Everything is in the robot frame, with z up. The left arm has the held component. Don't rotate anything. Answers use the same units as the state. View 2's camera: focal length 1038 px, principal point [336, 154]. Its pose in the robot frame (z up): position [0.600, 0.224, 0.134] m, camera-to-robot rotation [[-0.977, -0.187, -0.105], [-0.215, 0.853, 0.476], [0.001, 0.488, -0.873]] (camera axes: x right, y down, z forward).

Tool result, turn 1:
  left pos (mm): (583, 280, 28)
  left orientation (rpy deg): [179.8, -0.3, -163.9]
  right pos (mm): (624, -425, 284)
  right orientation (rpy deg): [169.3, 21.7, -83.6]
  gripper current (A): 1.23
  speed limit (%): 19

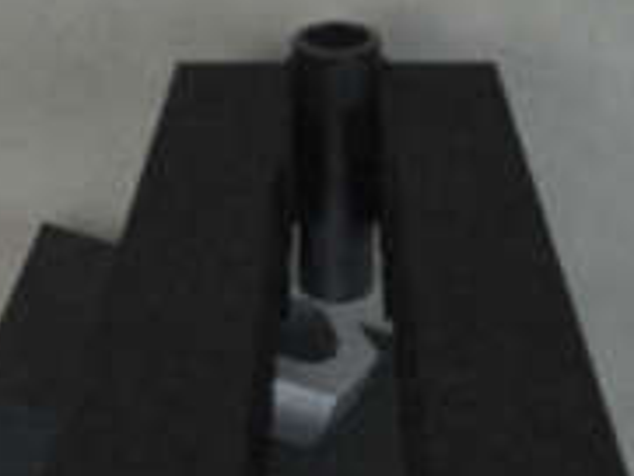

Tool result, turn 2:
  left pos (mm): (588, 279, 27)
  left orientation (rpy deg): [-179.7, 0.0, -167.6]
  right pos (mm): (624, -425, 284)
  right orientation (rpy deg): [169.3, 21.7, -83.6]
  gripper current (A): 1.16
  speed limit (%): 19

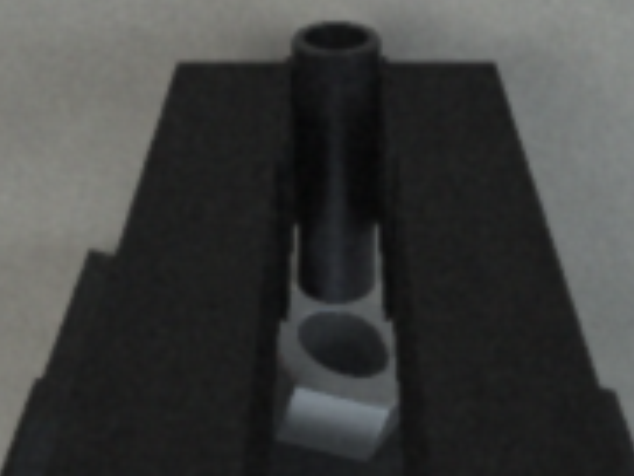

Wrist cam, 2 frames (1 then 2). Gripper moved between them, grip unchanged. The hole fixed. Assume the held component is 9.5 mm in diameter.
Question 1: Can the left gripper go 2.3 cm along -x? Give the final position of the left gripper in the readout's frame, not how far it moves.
(565, 279, 27)

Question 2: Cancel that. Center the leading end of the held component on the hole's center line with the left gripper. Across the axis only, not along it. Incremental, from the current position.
(-4, 0, 0)

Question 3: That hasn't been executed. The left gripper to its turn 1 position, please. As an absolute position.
(583, 280, 28)
